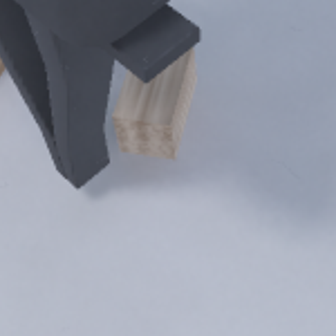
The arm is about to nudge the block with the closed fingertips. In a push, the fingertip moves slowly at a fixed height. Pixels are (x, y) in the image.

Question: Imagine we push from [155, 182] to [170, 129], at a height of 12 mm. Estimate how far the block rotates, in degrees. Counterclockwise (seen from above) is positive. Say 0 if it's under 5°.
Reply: 16
